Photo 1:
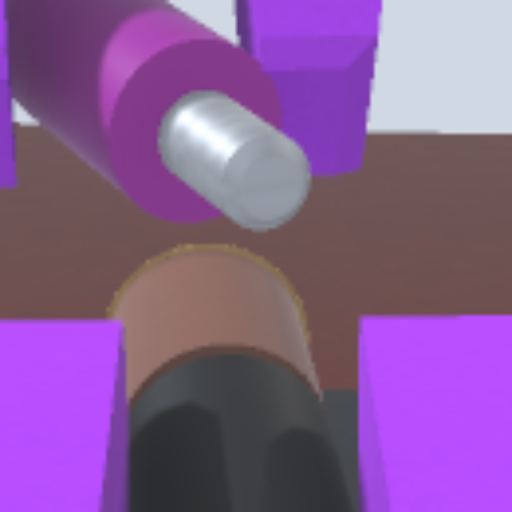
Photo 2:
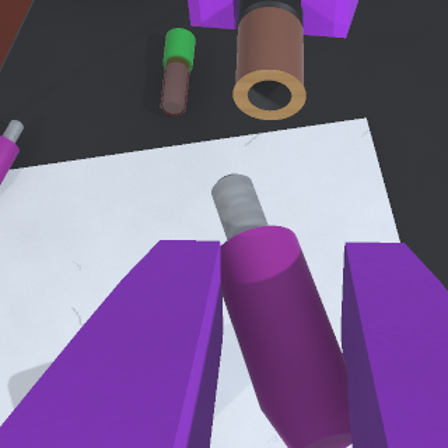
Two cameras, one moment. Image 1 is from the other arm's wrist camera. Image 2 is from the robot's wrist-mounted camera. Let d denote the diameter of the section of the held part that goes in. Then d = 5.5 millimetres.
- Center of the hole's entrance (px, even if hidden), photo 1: (206, 341)

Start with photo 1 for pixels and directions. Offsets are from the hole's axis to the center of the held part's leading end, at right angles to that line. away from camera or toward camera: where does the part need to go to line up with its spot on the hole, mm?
away from camera, 1.1 mm

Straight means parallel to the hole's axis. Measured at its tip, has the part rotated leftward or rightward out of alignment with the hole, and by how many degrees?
Rightward, 18°
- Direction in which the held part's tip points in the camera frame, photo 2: [-0.32, -0.86, 0.40]
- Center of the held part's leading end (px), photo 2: (229, 183)
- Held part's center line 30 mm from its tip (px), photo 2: (303, 386)
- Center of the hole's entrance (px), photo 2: (269, 95)
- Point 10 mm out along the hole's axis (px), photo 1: (192, 270)
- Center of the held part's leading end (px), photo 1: (271, 186)
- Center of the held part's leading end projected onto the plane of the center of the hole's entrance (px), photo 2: (234, 84)
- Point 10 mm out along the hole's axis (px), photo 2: (268, 152)
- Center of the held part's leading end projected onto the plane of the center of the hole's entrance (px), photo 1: (303, 297)
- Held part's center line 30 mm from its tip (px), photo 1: (86, 52)
